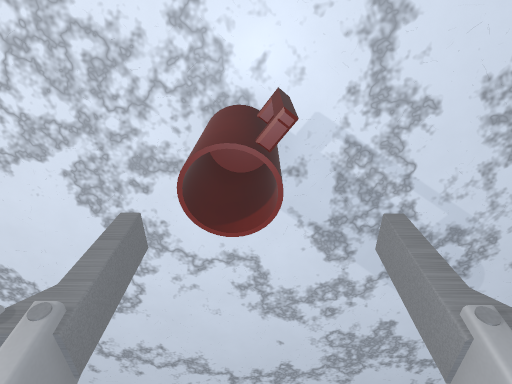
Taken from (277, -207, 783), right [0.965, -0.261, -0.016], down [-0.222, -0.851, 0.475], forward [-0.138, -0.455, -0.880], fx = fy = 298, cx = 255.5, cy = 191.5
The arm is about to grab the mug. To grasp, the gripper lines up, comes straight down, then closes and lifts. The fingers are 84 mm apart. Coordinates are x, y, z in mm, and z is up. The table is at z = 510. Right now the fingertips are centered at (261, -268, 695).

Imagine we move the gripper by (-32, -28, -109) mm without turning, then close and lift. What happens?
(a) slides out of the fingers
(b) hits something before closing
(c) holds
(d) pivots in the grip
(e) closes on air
c

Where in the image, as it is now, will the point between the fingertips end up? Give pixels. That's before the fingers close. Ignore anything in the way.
(229, 183)

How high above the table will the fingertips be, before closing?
76 mm
